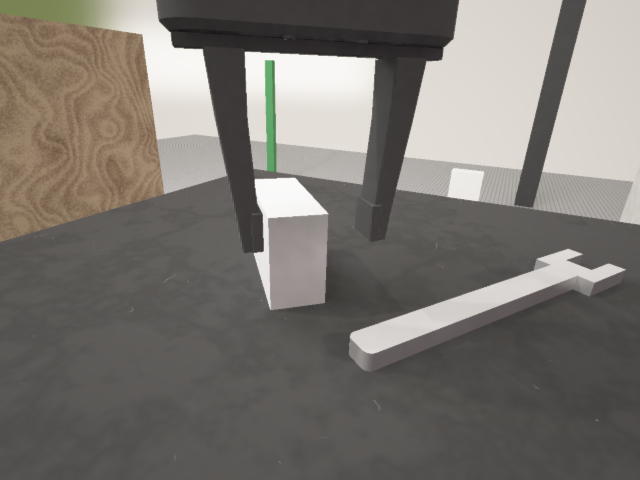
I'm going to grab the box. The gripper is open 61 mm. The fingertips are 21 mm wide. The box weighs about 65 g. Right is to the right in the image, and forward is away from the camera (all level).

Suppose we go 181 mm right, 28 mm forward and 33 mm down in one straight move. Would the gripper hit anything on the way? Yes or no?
No
